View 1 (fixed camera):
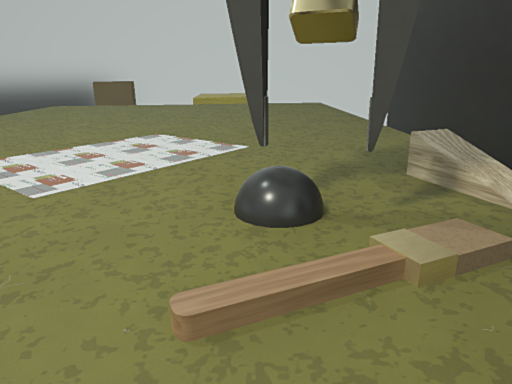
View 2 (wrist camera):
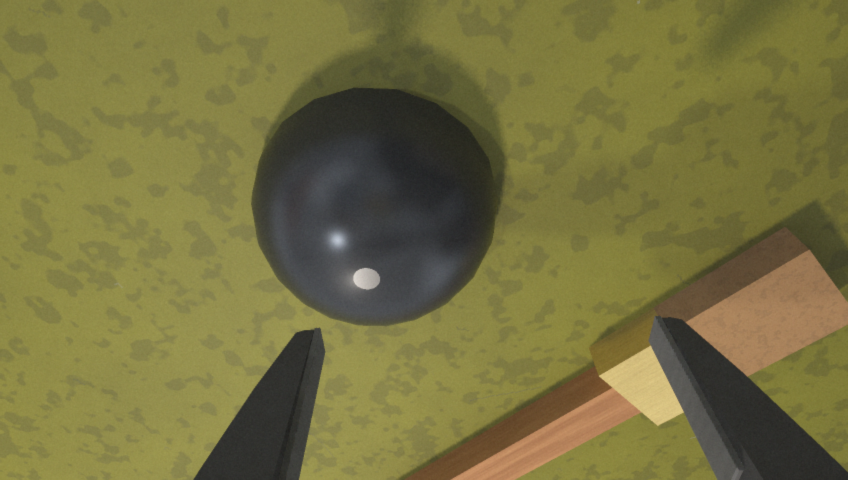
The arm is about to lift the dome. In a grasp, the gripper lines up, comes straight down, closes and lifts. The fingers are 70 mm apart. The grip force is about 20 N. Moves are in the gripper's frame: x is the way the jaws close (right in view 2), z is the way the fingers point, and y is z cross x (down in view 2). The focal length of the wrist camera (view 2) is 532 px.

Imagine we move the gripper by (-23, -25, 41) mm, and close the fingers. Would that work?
No

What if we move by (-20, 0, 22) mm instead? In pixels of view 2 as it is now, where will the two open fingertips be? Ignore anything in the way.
(259, 279) and (539, 269)

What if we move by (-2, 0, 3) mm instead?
(314, 329) and (634, 318)

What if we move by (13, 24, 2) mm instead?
(393, 402) and (683, 393)

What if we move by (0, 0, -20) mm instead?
(306, 416) and (690, 404)

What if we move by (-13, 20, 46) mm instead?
(313, 282) and (542, 274)

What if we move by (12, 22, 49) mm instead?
(396, 277) and (620, 269)
